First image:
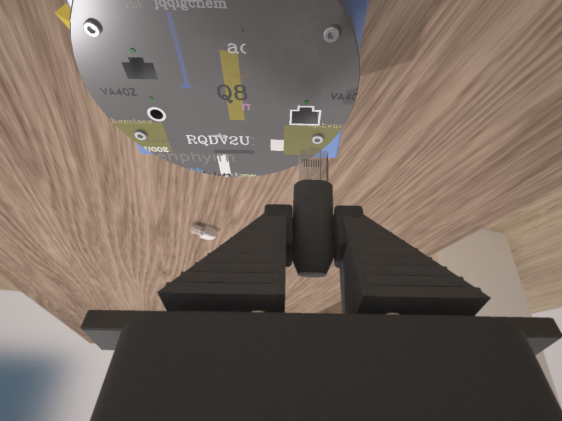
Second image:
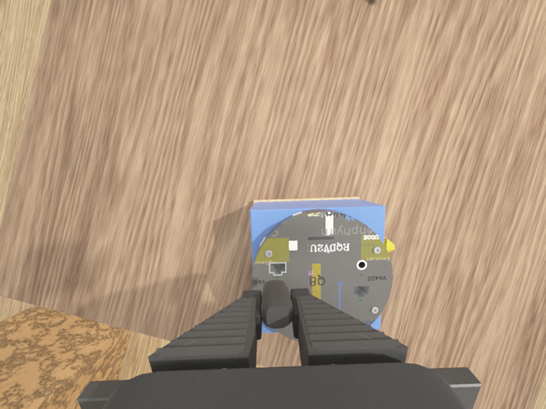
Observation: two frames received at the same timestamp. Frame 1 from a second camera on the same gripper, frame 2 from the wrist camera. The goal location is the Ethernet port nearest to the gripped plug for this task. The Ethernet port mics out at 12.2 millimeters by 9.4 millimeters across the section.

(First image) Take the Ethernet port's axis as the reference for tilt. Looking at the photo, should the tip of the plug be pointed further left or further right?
It should be pointed further left.

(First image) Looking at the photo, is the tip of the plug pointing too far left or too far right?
It's pointing too far right.

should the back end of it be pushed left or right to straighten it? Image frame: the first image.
right

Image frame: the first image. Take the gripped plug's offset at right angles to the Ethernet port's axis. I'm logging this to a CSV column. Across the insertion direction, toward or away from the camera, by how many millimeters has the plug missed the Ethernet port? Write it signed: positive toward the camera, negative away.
1

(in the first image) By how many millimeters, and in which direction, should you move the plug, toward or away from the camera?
1 mm away from the camera

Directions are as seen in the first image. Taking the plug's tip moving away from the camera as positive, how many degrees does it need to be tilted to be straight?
12°

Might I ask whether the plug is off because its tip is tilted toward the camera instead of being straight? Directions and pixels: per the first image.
Yes

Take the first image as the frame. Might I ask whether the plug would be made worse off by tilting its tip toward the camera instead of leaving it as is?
Yes

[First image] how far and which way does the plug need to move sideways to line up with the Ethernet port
3 mm left

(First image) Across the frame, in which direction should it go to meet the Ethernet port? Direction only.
left
